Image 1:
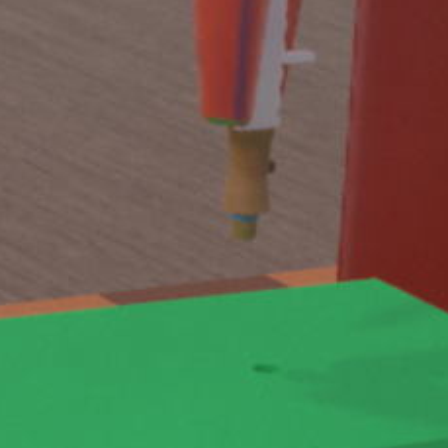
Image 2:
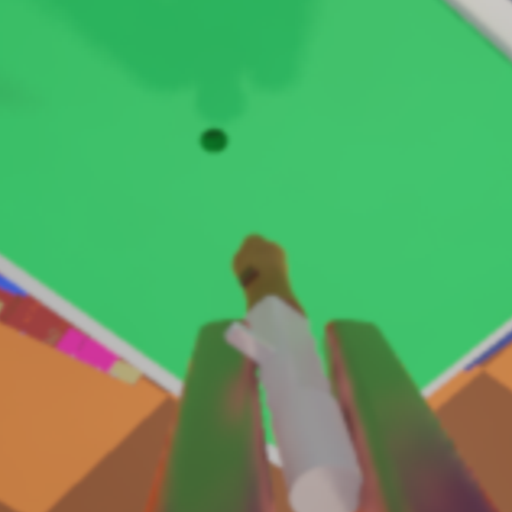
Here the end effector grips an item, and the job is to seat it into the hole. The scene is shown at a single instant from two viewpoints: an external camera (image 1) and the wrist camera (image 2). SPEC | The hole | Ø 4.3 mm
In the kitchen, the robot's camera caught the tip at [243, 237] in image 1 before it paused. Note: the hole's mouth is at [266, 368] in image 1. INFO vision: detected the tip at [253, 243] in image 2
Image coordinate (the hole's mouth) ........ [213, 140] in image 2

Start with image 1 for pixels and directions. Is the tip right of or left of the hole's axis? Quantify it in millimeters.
Left, 5 mm

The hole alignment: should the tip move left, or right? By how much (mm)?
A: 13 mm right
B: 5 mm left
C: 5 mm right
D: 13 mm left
C
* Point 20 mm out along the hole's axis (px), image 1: [276, 241]
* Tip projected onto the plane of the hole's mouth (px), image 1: [234, 372]
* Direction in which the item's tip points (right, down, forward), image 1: [-0.09, 0.93, 0.36]
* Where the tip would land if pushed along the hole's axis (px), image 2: [240, 163]

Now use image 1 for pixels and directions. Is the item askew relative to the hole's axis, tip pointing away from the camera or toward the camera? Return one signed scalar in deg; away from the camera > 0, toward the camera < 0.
4

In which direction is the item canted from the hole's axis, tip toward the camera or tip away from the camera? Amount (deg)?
Away, 4°
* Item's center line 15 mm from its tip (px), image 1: [250, 139]

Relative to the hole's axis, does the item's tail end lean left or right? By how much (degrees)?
0°
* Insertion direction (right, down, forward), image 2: [0.00, -0.45, 0.90]
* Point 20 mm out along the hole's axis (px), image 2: [223, 214]
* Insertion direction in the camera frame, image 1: [-0.09, 0.95, 0.29]

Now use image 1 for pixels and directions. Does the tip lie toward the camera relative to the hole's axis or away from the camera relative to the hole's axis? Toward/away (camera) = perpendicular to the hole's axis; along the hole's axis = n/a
Toward

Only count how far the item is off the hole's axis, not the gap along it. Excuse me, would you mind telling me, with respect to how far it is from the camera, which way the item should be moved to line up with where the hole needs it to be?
Farther from the camera
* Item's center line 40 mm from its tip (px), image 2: [315, 453]

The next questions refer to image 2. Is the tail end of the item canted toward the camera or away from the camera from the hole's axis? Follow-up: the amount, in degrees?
Toward, 1°
